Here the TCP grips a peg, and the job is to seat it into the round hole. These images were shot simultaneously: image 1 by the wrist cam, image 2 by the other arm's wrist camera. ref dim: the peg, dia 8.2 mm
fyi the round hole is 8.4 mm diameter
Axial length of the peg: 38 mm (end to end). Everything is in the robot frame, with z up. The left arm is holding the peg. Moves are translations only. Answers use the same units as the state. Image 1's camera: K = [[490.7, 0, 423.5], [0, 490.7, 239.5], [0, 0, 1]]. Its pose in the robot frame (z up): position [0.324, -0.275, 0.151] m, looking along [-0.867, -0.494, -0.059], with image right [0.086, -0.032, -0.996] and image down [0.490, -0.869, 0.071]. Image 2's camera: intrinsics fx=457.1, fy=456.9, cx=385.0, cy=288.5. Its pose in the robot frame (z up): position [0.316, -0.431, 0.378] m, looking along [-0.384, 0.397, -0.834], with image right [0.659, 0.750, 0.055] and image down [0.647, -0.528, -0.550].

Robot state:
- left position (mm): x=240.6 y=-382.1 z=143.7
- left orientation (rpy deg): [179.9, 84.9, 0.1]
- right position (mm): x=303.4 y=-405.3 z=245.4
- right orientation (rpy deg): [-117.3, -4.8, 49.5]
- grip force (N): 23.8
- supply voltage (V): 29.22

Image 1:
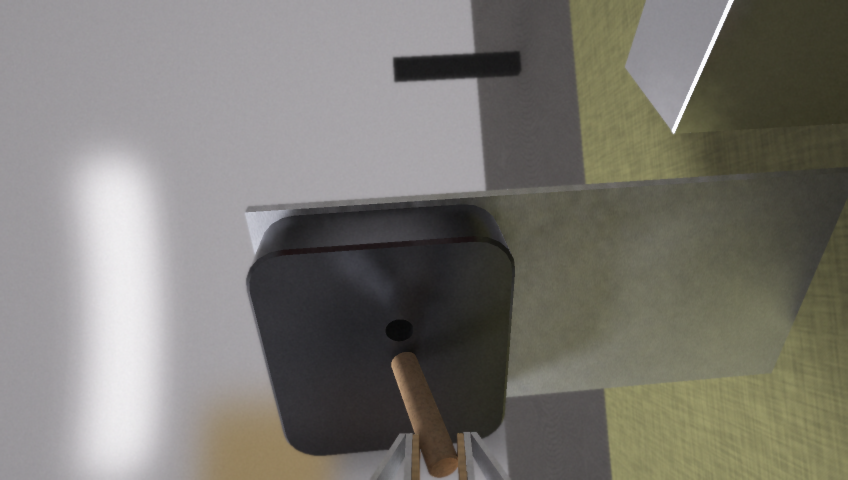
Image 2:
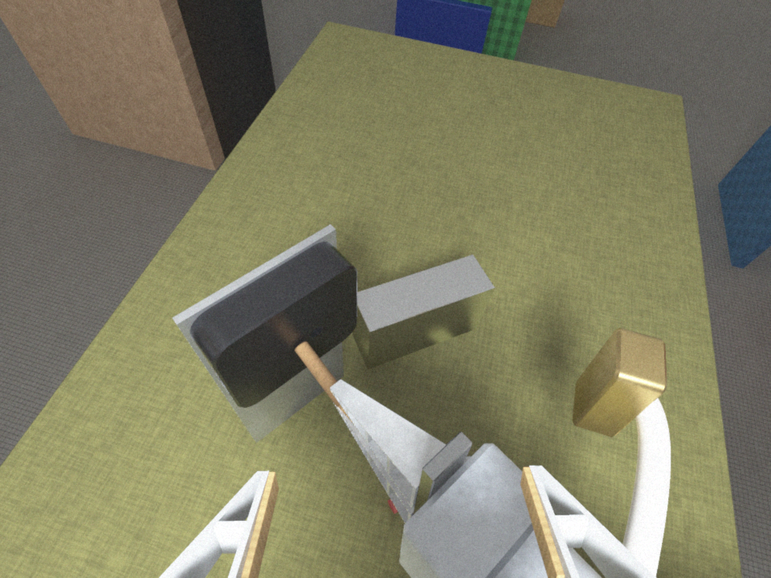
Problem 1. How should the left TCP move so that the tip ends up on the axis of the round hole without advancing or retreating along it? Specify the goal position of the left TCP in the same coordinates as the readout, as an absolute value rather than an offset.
x=240.6 y=-370.6 z=144.3
